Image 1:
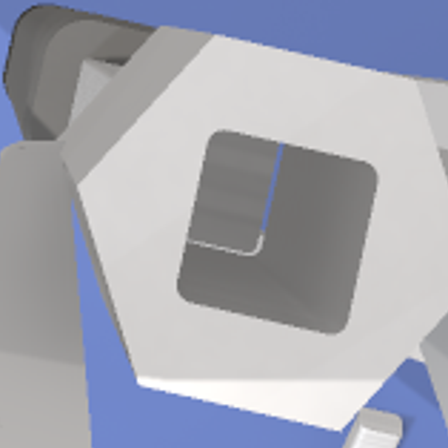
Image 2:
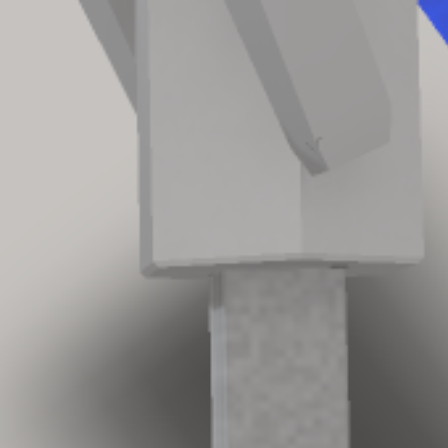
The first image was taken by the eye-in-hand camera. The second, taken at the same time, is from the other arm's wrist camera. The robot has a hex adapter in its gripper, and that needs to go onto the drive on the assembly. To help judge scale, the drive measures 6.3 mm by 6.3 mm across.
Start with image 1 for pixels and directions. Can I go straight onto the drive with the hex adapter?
Yes. It's lined up and straight, so guide it straight on.
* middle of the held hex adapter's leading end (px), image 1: (207, 176)
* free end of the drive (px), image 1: (207, 178)
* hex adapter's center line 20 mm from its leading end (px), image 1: (262, 220)
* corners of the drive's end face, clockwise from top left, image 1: (159, 102), (282, 130), (255, 254), (131, 226)
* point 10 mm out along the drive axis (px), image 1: (231, 198)
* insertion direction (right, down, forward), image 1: [0.01, 0.05, 1.00]
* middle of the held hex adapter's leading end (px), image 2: (277, 271)
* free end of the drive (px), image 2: (275, 274)
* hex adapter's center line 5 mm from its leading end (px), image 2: (274, 176)
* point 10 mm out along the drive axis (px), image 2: (271, 84)
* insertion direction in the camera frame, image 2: [0.02, 1.00, -0.05]
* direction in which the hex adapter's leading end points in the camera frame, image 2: [0.02, 1.00, -0.05]
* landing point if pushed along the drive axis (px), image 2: (277, 274)
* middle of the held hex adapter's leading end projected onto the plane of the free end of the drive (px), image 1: (207, 176)
